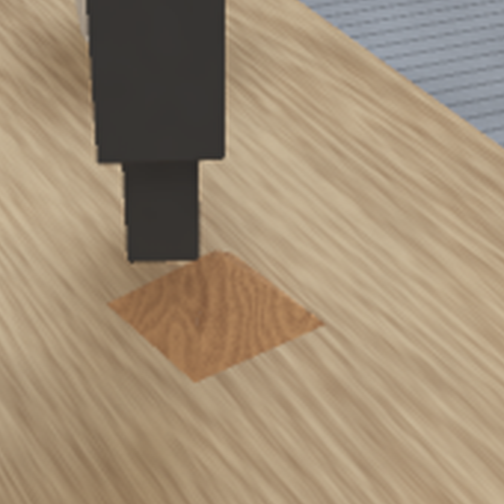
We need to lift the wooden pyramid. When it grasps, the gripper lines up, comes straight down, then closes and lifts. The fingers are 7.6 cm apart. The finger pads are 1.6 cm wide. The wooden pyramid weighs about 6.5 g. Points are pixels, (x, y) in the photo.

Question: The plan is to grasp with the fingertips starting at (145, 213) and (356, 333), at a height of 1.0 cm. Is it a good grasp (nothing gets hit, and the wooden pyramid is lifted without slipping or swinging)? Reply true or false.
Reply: false
